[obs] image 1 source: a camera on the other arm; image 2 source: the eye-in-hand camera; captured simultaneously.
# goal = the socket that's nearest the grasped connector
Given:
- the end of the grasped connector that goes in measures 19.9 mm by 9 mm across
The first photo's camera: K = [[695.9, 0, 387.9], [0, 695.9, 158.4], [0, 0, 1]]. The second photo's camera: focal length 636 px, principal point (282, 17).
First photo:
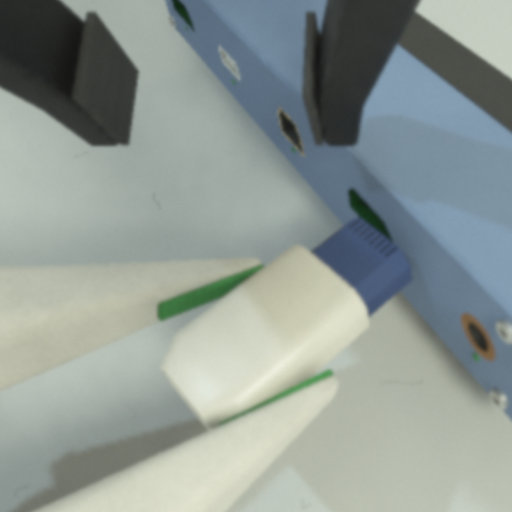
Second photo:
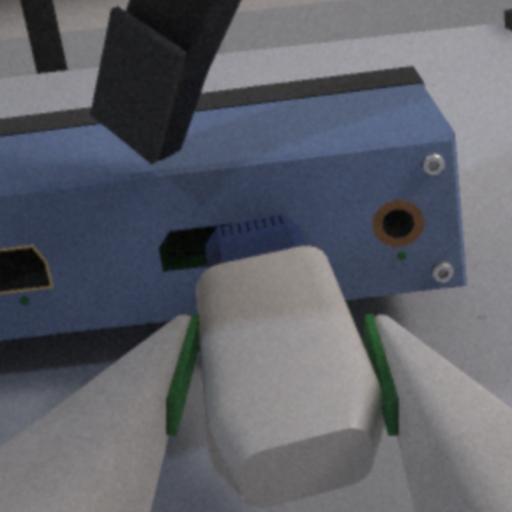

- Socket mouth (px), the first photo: (369, 217)
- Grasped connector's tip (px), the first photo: (381, 244)
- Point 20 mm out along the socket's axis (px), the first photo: (298, 255)
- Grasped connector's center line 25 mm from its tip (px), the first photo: (297, 311)
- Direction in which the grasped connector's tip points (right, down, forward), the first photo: [0.72, -0.52, 0.46]
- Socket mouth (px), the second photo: (205, 246)
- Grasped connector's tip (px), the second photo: (253, 238)
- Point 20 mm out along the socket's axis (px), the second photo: (193, 308)
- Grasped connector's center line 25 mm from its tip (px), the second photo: (272, 320)
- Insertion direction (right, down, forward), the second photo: [0.00, -0.22, 0.97]
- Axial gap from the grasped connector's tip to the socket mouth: 4 mm
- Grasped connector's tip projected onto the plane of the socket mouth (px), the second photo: (254, 229)
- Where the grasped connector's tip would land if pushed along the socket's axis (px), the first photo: (394, 237)
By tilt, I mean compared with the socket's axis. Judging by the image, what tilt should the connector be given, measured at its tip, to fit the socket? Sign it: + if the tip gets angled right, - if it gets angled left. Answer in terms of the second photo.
10°
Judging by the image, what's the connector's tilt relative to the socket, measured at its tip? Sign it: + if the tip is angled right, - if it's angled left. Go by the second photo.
-10°
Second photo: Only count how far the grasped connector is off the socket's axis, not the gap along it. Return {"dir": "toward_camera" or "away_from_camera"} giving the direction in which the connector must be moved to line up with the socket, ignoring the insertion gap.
{"dir": "away_from_camera"}
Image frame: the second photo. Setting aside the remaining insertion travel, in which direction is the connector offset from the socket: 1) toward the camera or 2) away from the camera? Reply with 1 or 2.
1
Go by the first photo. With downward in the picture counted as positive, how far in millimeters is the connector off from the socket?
+7 mm
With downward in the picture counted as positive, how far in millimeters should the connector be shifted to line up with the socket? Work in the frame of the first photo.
-7 mm
